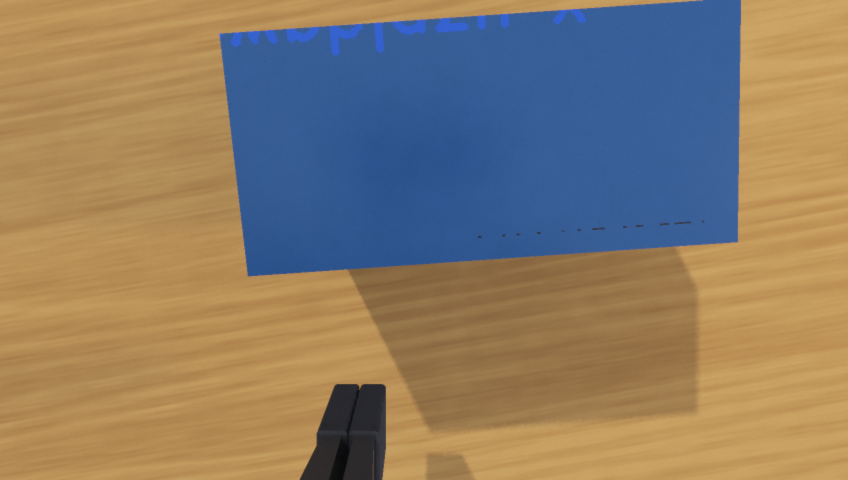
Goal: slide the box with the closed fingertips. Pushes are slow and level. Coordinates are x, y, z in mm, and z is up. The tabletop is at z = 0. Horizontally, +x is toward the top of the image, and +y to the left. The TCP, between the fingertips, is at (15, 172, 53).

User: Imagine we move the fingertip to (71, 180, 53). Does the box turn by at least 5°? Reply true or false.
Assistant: true

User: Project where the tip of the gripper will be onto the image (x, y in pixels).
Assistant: (317, 180)

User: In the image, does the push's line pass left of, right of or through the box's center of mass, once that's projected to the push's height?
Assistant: Left of it
